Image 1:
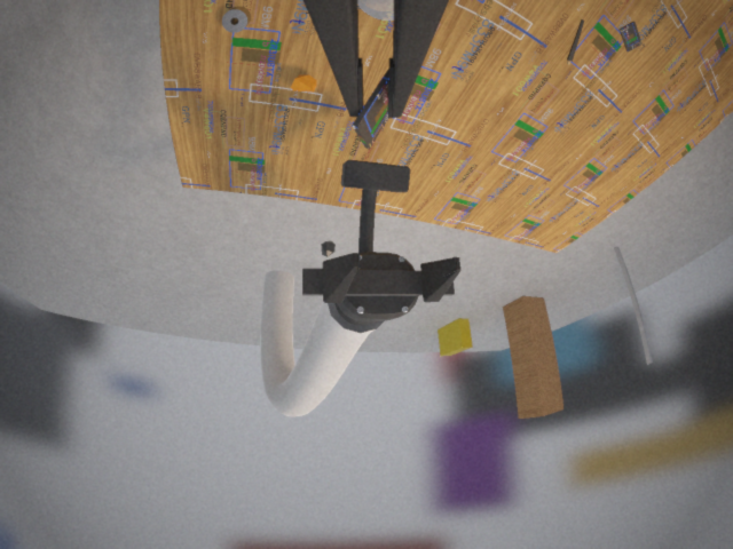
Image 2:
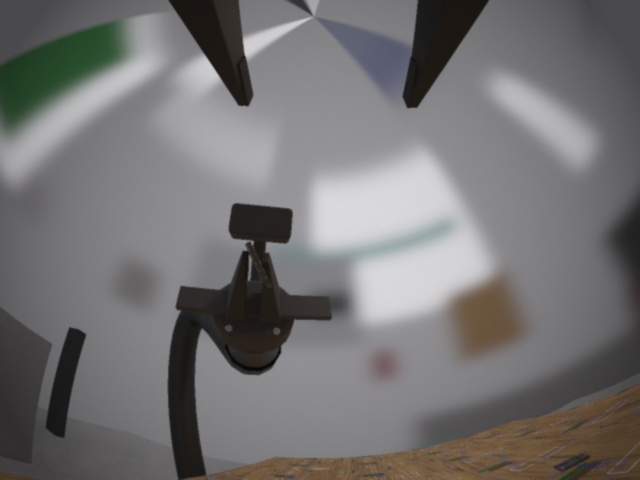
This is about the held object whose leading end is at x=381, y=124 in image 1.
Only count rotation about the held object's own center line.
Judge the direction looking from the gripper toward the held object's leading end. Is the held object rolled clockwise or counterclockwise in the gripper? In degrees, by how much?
29° clockwise
